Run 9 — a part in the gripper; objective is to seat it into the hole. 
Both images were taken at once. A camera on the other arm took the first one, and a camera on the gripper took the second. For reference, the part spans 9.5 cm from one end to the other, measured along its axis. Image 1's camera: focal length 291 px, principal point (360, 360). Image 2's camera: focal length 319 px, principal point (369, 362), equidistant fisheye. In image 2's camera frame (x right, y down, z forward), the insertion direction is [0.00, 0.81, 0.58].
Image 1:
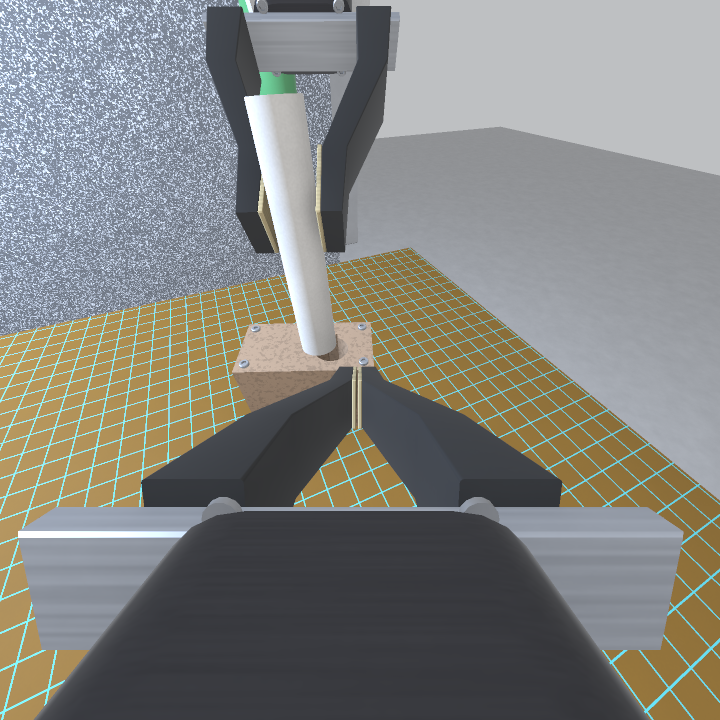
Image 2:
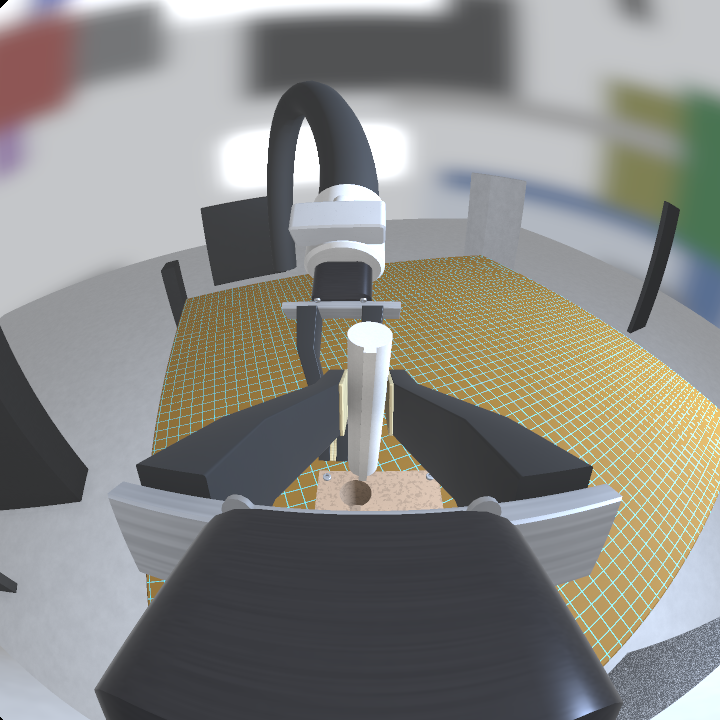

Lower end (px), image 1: (319, 344)
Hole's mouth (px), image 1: (331, 348)
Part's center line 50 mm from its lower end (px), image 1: (301, 246)
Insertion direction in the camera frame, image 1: [0.00, 0.69, 0.73]
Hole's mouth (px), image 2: (355, 493)
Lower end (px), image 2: (362, 464)
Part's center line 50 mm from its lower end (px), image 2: (365, 410)
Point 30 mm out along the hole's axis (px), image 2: (353, 465)
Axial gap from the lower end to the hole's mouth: 15 mm
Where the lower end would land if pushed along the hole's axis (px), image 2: (363, 477)
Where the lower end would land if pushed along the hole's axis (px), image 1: (322, 363)
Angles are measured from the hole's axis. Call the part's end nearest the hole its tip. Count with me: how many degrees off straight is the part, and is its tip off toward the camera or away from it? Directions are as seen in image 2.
5 degrees, away from the camera.
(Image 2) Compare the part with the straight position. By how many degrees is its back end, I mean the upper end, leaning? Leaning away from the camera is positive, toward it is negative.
-5°
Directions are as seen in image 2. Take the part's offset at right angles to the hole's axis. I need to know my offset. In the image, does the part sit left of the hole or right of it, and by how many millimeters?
Right of it, 5 mm
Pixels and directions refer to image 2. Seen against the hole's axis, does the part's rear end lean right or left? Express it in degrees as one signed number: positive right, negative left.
+2
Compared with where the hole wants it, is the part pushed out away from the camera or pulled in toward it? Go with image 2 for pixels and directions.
Pushed out
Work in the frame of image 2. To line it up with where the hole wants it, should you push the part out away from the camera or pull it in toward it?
Pull in
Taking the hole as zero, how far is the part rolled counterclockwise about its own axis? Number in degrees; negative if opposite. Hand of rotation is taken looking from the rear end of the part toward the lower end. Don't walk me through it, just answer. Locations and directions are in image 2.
0
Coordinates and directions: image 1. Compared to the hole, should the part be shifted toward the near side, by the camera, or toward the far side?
Toward the far side, 11 mm.
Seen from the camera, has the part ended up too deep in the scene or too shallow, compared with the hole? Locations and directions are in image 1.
Too shallow
